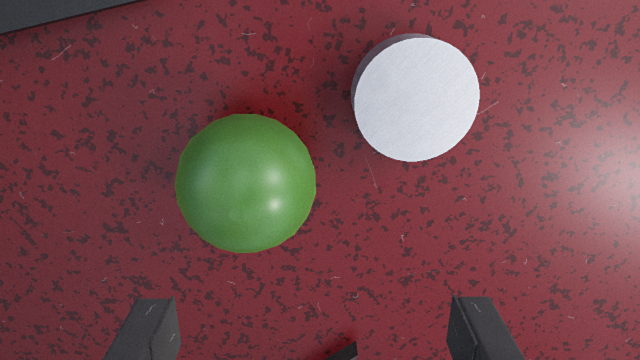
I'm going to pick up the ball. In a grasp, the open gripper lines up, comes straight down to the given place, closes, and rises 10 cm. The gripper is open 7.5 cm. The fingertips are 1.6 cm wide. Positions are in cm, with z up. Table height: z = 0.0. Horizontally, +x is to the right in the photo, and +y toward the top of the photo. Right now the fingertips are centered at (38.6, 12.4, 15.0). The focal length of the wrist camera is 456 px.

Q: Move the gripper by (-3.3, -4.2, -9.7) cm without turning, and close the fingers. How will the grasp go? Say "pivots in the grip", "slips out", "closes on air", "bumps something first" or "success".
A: slips out

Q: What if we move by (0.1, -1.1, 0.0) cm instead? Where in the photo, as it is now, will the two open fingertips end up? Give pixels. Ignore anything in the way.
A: (186, 351) and (448, 349)

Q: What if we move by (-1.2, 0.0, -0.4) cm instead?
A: (138, 311) and (402, 309)

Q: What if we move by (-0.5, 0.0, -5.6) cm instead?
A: (204, 223) and (396, 222)

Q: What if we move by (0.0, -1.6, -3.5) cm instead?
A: (209, 290) and (417, 289)
